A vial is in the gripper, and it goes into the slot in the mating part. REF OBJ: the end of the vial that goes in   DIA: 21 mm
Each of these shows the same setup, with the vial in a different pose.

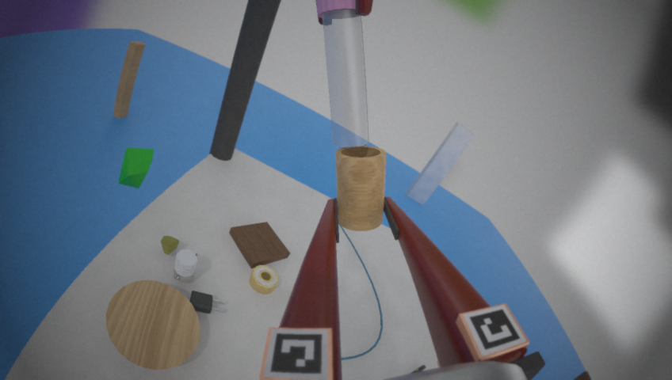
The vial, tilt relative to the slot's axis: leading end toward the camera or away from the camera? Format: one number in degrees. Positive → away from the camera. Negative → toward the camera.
2
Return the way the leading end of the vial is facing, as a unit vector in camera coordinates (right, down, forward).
[0.08, 0.90, 0.43]
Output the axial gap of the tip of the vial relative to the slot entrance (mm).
3 mm

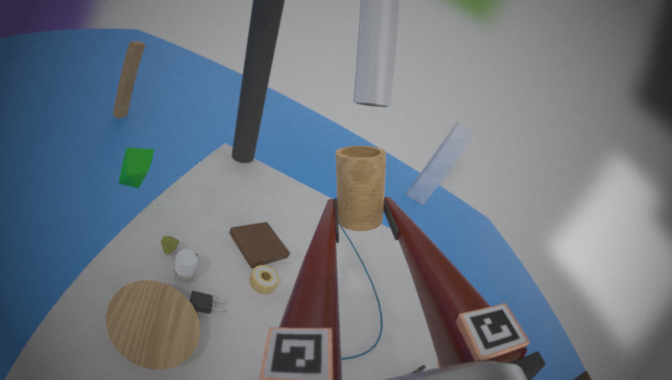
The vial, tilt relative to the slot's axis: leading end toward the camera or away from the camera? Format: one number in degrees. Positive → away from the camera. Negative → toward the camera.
1
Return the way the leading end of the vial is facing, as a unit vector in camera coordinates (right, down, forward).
[-0.06, 0.91, 0.42]
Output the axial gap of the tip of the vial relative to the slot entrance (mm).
26 mm

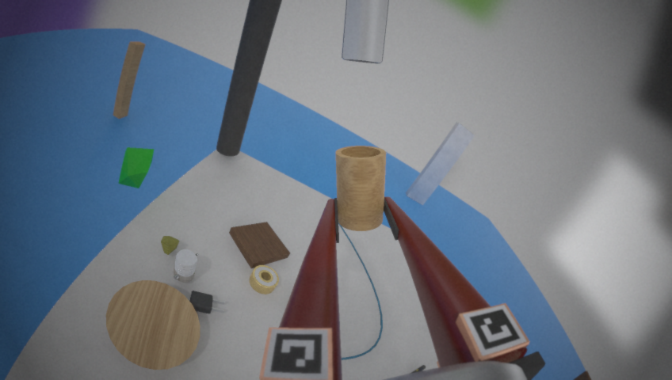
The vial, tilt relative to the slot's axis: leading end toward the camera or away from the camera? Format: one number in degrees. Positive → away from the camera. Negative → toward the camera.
8
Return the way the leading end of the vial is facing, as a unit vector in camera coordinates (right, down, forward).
[-0.07, 0.85, 0.53]
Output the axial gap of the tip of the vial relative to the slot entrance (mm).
50 mm

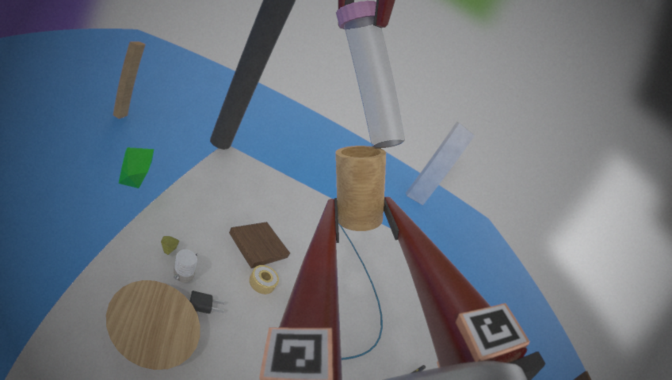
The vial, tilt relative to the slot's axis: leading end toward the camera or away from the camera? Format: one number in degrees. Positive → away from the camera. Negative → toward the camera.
-1
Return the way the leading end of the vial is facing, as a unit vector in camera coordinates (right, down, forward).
[0.23, 0.91, 0.35]
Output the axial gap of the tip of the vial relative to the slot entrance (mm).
2 mm

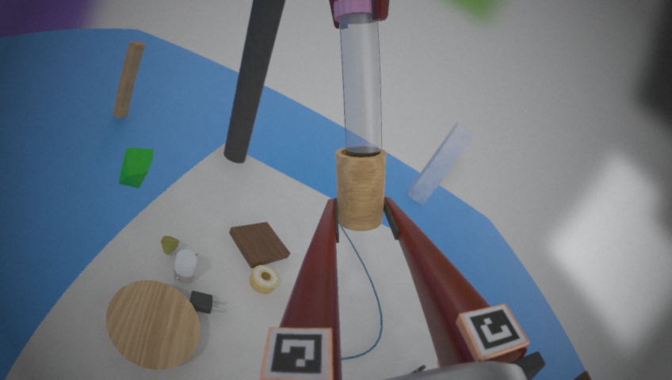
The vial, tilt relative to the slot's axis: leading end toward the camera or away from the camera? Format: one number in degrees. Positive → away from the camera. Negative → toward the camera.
-1
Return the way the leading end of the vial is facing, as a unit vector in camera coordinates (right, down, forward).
[0.05, 0.93, 0.38]
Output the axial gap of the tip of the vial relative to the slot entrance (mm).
0 mm

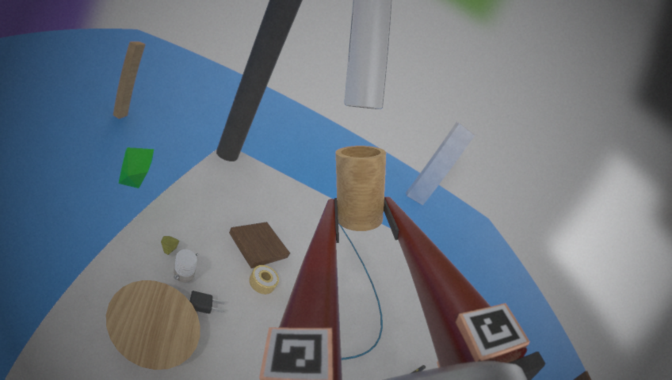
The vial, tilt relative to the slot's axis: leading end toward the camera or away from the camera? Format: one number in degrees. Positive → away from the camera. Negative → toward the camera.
-4
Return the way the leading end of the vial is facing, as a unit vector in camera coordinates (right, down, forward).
[-0.08, 0.94, 0.34]
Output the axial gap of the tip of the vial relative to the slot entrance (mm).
25 mm
